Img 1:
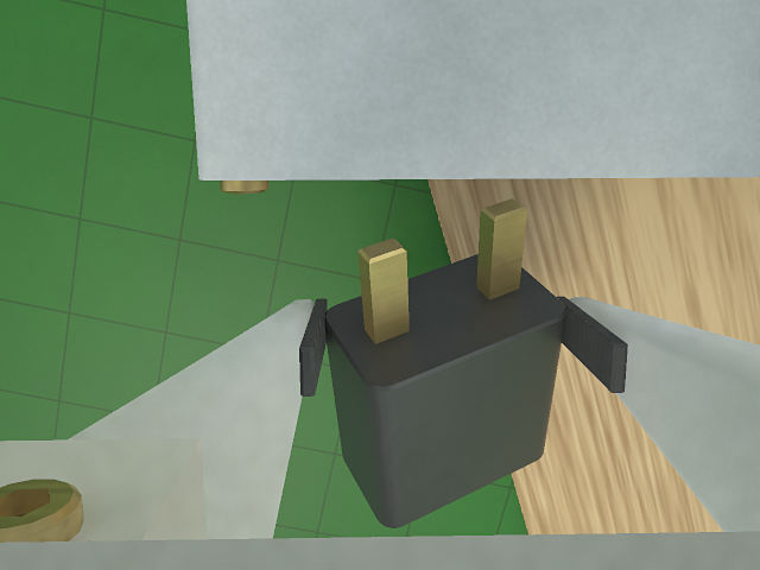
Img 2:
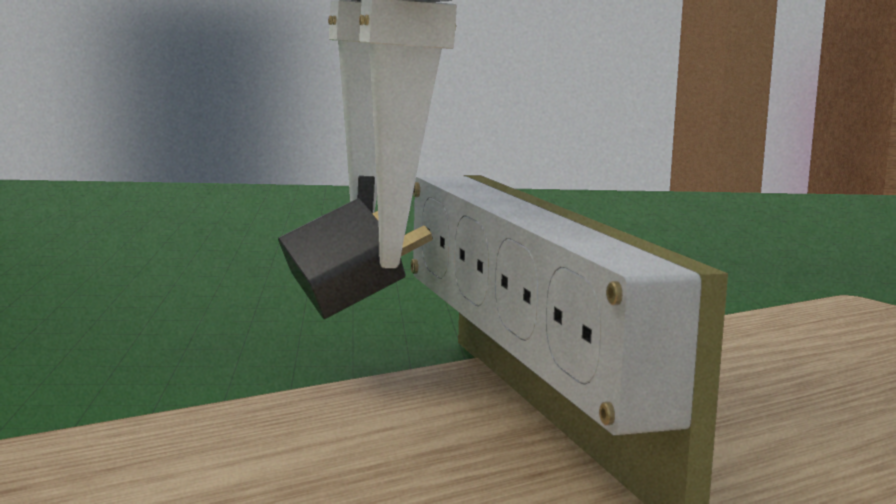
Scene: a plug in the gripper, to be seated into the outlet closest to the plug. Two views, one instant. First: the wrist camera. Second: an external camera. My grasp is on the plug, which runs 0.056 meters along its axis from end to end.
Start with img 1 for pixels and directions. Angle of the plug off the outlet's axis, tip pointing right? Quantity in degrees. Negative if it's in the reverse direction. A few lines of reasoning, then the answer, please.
Tip at (444, 227)
50 mm back along its center line: (442, 432)
If it were straight, that would be at (439, 512)
The difference has a component of 3.4 px right
At about 5.35 px/mm, that's 3.4 / 5.35 = 0.6 mm
Its tail end leans asin(0.6 / 50) = 1° that way, so its tip points left
Answer: -1
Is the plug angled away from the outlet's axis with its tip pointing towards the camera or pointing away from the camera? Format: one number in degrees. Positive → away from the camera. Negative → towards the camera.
-25
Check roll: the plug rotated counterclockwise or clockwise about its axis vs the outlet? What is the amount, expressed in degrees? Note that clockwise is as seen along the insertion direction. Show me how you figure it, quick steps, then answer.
Across its tip, its midline runs from (362, 254) to (520, 201)
Matched to the outlet, that would run from (354, 232) to (536, 221)
So it's rolled about 25° clockwise
Answer: 25° clockwise
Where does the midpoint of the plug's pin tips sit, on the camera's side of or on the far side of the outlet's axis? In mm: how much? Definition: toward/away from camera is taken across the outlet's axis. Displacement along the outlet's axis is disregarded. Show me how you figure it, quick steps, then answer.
Img 1: tip at (444, 227), outlet at (429, 167)
Img 2: tip at (417, 218), outlet at (434, 237)
Let g be the gap along the axis, d the offset away from img 1's camera, and s the offset to the right in img 1
s ≈ 2.5 mm
In img 1 it looks 9.2 mm out along the axis: 1.0 g - 0.07 d = 9.2
In img 2 it looks -8.2 mm across the axis (down is positive): 1.0 d + 0.09 s = -8.2
Solving: g = 8.6 mm, d = -8.4 mm
Answer: 8.4 mm to the camera's side
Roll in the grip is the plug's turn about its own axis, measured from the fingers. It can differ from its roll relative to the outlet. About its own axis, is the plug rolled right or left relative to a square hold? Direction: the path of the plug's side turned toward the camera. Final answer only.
right
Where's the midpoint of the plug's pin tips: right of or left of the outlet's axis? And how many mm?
2.5 mm right
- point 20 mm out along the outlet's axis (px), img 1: (428, 284)
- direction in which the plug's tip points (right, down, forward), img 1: [-0.05, -0.78, -0.63]
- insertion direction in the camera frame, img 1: [0.00, -0.97, -0.24]
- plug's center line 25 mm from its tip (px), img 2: (366, 245)
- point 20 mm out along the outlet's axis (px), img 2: (390, 238)
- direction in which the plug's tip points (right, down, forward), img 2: [0.86, -0.45, 0.24]
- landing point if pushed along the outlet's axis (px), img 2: (436, 218)
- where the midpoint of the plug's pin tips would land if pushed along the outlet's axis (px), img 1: (446, 171)
